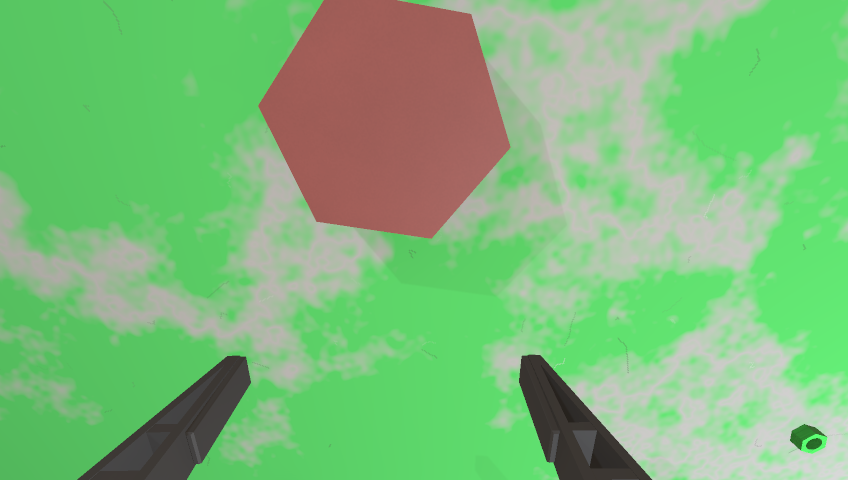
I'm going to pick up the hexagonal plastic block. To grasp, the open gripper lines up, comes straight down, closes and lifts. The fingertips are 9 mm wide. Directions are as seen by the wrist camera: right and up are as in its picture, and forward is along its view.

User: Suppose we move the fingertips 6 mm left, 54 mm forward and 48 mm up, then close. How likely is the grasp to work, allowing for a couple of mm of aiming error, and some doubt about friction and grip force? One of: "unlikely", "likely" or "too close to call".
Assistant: unlikely

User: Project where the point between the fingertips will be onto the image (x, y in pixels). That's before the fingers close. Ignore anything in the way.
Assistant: (384, 214)

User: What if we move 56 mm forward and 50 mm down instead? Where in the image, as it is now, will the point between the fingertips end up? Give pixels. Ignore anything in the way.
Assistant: (398, 437)

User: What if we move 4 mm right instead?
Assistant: (397, 368)

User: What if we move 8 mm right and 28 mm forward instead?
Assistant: (414, 343)

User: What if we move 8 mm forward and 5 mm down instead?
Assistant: (387, 375)

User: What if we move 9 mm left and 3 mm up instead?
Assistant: (353, 357)

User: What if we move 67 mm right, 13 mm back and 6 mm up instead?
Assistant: (649, 364)

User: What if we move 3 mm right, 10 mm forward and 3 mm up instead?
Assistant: (399, 346)

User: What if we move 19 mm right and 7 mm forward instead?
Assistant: (450, 361)
